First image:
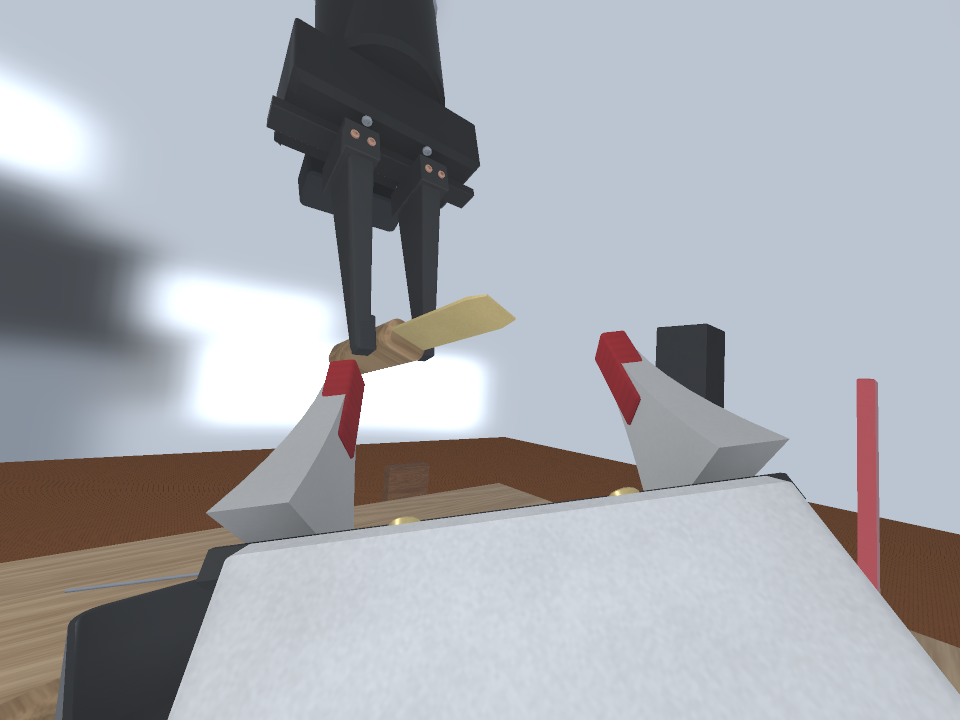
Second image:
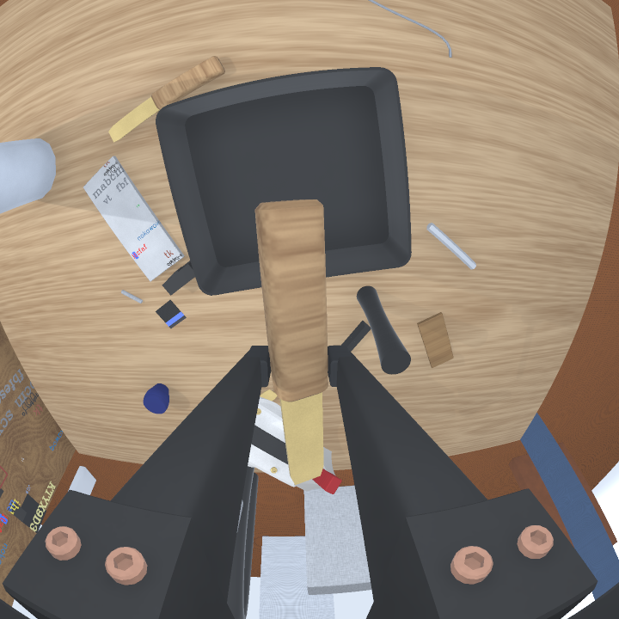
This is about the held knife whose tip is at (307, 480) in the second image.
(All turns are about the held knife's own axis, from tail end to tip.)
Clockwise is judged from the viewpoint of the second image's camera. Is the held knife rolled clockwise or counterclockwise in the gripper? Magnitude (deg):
counterclockwise, 23°
